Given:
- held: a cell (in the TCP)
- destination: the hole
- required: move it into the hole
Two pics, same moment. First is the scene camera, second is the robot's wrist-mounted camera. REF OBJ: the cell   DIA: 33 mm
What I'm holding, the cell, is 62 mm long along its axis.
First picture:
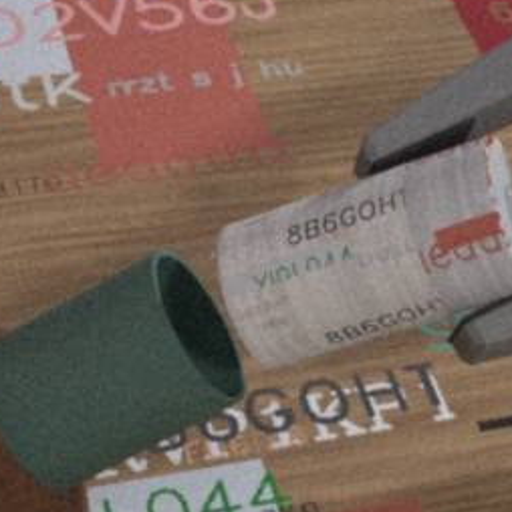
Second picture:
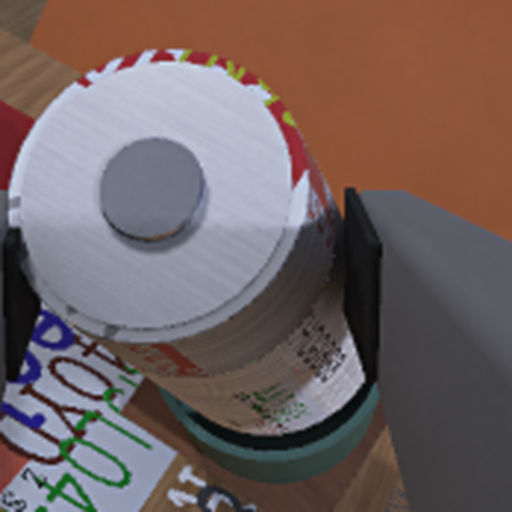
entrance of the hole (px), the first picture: (200,326)
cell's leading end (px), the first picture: (251,297)
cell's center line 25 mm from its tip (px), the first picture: (356,263)
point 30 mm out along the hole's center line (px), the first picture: (318,263)
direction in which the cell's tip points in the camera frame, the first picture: [-0.91, 0.28, 0.32]
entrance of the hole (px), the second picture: (269,337)
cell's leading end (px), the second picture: (269,321)
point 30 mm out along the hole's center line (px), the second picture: (263,298)
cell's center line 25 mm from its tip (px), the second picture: (230,277)
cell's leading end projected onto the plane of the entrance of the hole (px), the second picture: (271,337)
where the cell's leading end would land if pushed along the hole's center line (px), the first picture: (199,325)
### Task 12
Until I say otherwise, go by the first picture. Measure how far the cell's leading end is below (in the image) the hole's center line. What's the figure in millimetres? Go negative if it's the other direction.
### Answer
-0.2
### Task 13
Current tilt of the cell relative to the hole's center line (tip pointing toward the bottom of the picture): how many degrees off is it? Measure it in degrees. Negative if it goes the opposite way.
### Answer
-9
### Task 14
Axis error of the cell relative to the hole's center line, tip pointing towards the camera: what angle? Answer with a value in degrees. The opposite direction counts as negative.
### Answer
-5
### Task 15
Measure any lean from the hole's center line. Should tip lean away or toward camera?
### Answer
toward
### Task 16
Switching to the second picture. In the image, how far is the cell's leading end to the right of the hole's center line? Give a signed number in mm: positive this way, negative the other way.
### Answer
0.2
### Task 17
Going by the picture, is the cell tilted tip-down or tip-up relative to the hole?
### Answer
tip-down
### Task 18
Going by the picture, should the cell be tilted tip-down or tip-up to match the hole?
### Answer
tip-up
